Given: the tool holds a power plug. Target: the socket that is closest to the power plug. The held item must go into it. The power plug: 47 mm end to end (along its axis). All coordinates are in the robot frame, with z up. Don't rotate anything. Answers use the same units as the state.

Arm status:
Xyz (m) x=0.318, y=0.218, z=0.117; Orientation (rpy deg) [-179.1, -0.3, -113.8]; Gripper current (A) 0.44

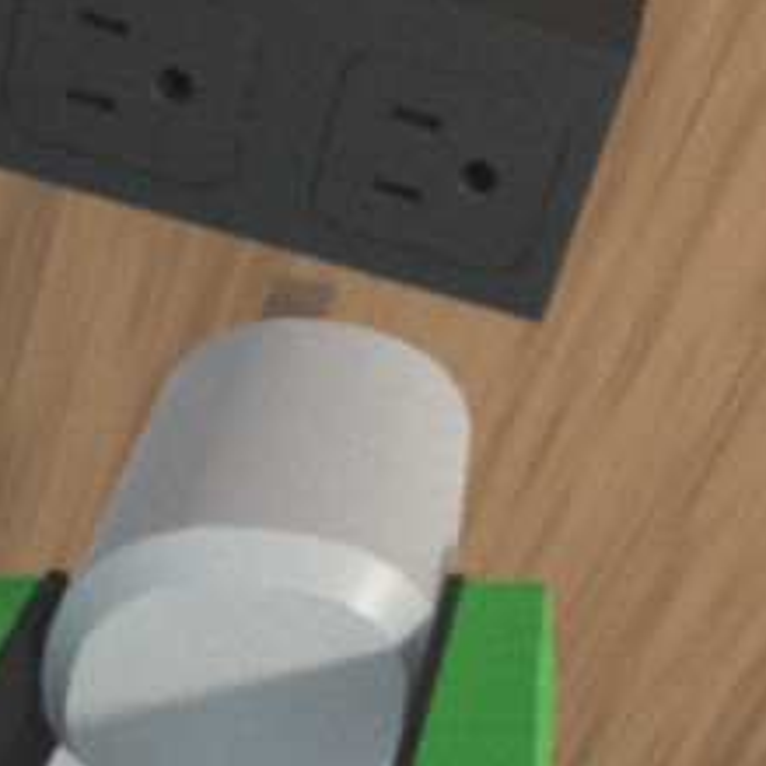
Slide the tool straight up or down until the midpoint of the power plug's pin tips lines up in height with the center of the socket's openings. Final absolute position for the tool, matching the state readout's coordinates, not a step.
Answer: x=0.318, y=0.218, z=0.067
